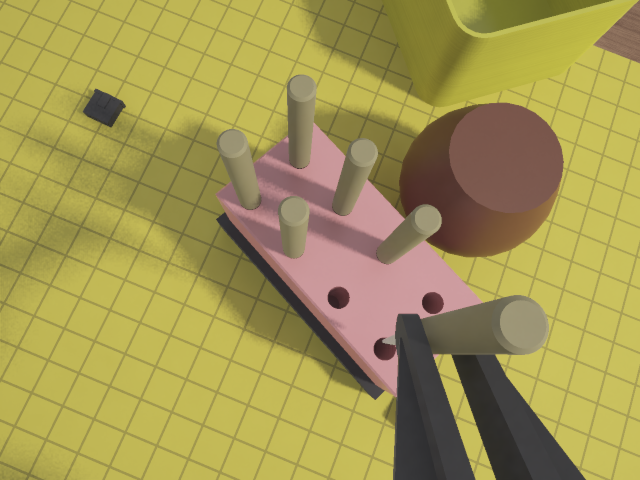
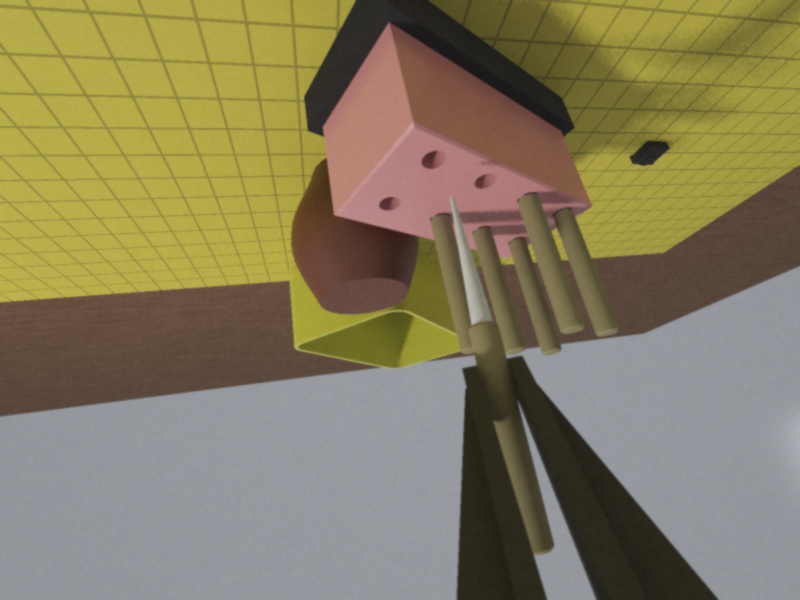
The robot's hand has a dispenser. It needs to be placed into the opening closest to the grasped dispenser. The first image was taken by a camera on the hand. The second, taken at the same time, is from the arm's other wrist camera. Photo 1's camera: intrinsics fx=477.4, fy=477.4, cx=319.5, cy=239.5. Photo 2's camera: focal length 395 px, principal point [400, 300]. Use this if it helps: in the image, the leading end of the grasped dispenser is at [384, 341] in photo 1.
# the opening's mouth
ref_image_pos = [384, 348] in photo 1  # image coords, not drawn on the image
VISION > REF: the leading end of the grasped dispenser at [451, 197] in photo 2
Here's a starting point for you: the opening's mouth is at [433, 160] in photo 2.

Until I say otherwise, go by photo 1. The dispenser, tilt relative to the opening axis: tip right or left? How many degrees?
Left, 0.9°
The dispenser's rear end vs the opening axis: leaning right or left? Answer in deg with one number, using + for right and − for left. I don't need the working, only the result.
0.9
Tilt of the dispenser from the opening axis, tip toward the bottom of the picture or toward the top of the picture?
Down
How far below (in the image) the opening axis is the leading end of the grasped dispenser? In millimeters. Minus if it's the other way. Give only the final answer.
-3.5
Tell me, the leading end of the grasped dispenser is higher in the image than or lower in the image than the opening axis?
Higher
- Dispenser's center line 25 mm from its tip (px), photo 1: [398, 339]
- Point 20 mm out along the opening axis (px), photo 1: [394, 350]
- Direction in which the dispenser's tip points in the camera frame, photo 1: [-0.07, 0.23, 0.97]
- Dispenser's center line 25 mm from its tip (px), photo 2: [466, 258]
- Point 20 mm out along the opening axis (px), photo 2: [445, 203]
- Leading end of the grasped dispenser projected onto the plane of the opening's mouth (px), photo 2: [443, 163]
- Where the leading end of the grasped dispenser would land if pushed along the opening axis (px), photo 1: [377, 340]
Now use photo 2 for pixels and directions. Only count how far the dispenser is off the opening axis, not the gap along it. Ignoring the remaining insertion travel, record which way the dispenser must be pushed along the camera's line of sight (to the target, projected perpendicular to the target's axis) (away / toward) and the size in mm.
Toward, 3.6 mm
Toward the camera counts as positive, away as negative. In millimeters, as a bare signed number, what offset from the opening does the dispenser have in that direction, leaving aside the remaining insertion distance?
-3.6
